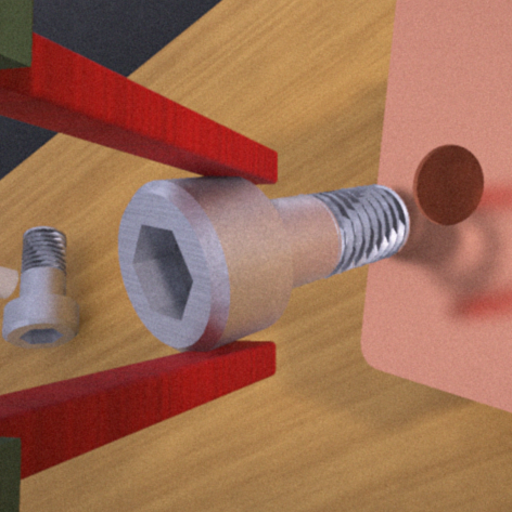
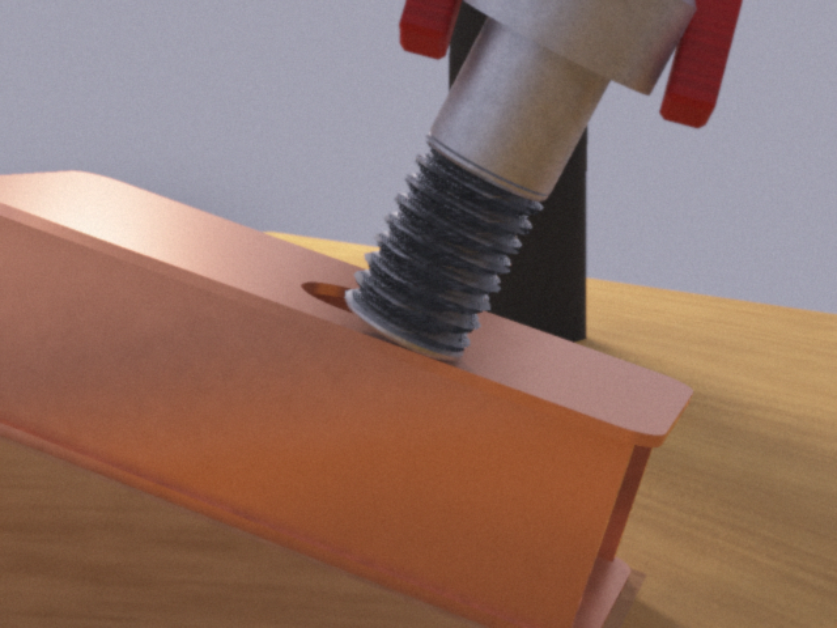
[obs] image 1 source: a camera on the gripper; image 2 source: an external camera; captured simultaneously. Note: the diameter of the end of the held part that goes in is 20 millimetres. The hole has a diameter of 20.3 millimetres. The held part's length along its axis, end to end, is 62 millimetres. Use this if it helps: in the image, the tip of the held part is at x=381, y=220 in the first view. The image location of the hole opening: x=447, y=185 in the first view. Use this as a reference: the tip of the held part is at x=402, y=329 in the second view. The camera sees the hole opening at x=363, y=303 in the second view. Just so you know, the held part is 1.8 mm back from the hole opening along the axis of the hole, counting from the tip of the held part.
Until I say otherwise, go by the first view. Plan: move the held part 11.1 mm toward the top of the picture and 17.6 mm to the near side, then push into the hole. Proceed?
Not yet. Swing the held part's back end 10° toward the top of the picture, pivoting on its tip. Then make that move, and push it straight in.
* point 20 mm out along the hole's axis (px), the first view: x=402, y=176
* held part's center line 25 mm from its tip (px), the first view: x=314, y=236
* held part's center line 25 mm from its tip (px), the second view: x=481, y=177
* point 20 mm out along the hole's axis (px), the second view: x=400, y=182
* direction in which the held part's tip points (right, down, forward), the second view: [-0.45, 0.86, 0.22]
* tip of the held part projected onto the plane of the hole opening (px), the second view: x=398, y=340
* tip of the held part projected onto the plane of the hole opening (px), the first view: x=385, y=221

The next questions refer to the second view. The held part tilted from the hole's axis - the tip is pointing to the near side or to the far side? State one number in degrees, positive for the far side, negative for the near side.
+3

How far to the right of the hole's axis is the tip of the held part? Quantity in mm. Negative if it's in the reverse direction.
+6.7

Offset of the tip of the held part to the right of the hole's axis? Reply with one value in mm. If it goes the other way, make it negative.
+6.7
